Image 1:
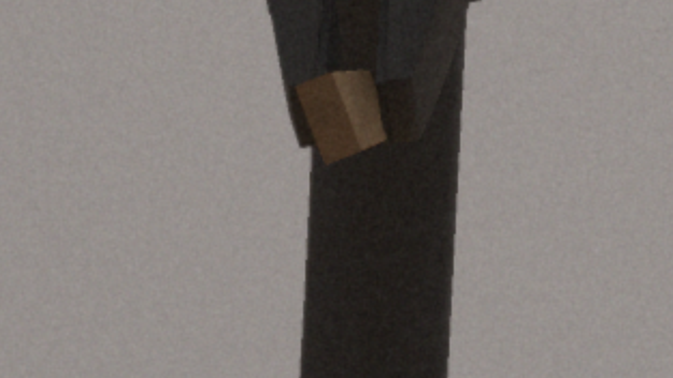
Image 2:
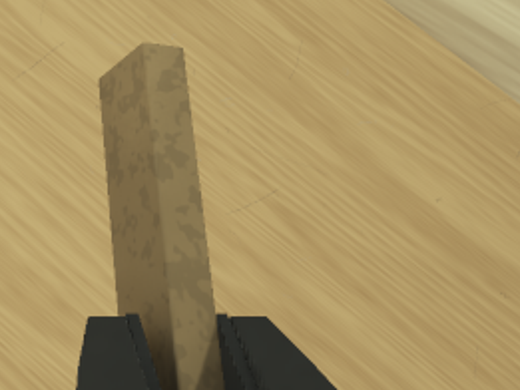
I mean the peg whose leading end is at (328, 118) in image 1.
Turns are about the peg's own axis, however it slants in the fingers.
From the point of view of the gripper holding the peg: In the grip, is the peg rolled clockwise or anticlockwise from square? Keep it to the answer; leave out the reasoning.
clockwise
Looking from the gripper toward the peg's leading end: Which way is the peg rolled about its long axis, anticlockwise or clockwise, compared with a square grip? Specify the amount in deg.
18° clockwise
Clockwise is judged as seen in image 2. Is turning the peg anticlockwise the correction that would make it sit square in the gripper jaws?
yes
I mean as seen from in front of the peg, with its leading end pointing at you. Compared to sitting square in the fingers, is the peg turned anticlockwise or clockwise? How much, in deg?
18° anticlockwise
